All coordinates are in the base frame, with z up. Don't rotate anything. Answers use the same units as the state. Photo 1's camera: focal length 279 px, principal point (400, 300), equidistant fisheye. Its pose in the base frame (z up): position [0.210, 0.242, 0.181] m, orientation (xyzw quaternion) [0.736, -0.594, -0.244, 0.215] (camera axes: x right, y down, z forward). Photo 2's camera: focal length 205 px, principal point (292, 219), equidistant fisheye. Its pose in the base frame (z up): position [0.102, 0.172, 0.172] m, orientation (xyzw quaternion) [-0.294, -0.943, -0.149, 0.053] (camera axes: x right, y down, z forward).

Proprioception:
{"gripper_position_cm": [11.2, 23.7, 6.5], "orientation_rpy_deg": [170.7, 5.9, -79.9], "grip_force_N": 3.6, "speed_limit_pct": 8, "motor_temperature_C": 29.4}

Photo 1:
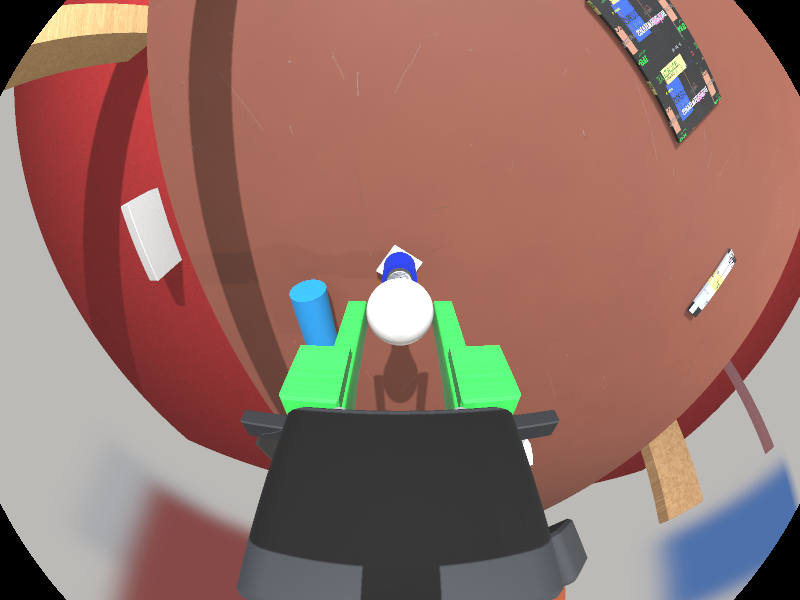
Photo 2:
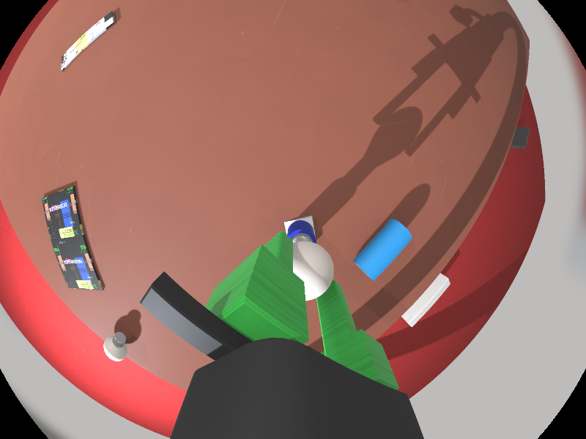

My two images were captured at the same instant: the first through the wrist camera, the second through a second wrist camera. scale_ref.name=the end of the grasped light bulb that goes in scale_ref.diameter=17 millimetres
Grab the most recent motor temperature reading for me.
29.4 C

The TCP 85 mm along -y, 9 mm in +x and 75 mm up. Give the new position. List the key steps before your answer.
Now at [11.2, 23.7, 6.5]
Move by [0.9, -8.5, 7.5]
x: 11.2 + 0.9 = 12.1
y: 23.7 - 8.5 = 15.2
z: 6.5 + 7.5 = 14.0
=> [12.1, 15.2, 14.0]
